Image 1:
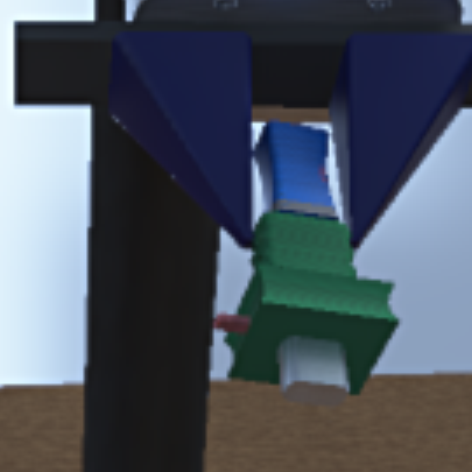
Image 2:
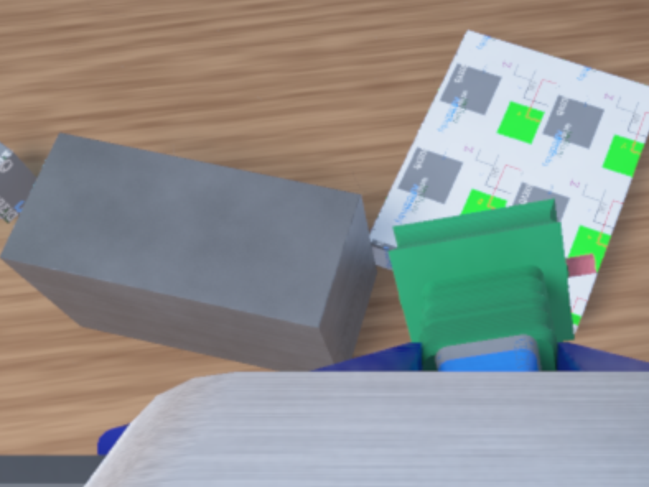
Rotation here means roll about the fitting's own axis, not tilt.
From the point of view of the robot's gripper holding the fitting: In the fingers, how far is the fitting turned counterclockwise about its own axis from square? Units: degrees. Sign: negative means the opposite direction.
10.5
